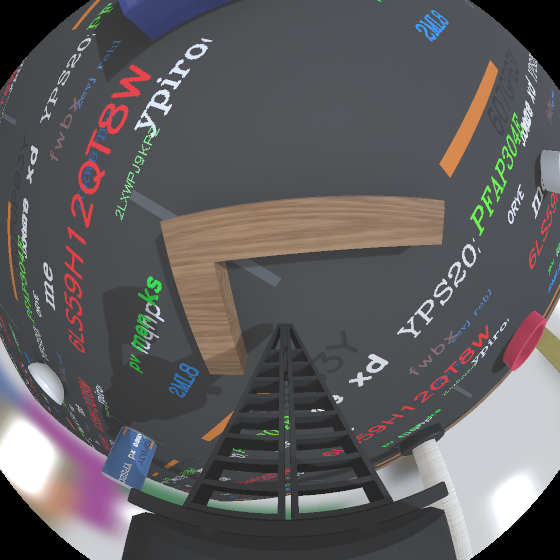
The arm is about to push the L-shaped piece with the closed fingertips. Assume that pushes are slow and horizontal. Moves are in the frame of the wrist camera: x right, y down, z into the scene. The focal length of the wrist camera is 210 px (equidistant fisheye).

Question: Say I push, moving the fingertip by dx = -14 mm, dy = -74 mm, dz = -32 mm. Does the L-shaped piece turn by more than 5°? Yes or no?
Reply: No

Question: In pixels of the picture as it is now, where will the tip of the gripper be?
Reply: (254, 178)

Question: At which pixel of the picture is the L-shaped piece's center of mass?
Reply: (272, 261)

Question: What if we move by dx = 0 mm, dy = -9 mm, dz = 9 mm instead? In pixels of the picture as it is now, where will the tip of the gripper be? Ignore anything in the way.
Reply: (284, 311)

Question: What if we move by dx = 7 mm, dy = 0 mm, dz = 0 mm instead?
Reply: (296, 328)

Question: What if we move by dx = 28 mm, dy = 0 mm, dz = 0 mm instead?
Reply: (332, 327)
